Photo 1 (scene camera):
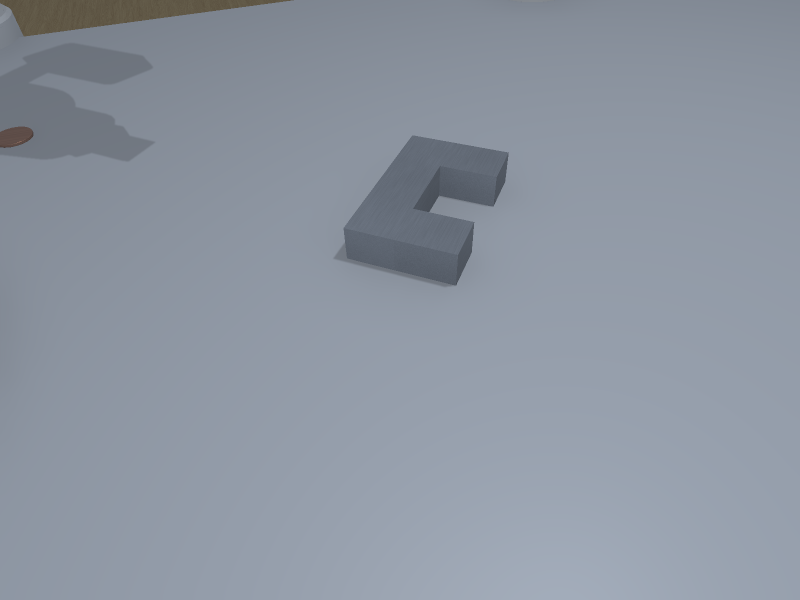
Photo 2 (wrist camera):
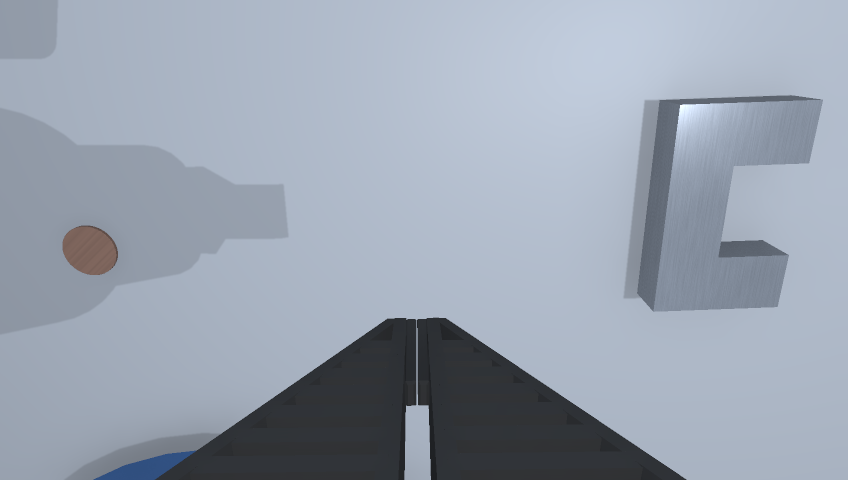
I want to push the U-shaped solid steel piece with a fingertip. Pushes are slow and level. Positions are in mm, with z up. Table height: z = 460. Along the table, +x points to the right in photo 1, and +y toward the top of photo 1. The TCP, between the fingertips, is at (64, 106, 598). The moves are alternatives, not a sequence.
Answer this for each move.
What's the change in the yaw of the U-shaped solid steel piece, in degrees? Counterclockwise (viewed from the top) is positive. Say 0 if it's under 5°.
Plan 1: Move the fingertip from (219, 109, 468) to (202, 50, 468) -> -10
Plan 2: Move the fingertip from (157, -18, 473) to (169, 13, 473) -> 0
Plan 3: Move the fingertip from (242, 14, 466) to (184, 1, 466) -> -26
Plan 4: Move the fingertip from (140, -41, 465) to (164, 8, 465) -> 0
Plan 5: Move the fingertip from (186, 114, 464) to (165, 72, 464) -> 11
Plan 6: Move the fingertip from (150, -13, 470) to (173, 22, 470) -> 0
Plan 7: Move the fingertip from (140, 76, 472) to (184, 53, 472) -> -20
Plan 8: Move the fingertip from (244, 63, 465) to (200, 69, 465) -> 27
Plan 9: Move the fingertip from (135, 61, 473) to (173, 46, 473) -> 0
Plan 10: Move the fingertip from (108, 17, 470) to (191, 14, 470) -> 44
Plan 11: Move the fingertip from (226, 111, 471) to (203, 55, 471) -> -7
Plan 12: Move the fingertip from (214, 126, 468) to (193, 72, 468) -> 0
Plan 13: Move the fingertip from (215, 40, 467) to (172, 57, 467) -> 21
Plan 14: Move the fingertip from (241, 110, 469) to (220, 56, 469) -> -10
